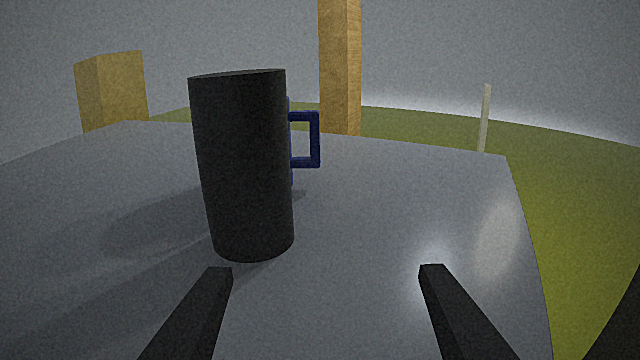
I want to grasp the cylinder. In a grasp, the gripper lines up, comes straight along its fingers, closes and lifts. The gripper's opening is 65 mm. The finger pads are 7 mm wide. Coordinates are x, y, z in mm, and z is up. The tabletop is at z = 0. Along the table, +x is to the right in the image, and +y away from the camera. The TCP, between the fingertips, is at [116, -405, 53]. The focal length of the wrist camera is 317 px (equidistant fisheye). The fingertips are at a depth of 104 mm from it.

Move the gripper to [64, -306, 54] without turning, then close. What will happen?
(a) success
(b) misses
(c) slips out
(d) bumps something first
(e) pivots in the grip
a

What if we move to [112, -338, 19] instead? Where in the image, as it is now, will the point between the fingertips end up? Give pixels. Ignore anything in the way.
[318, 247]

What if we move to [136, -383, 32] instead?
[371, 278]

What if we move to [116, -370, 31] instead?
[325, 263]

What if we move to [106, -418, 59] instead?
[293, 287]
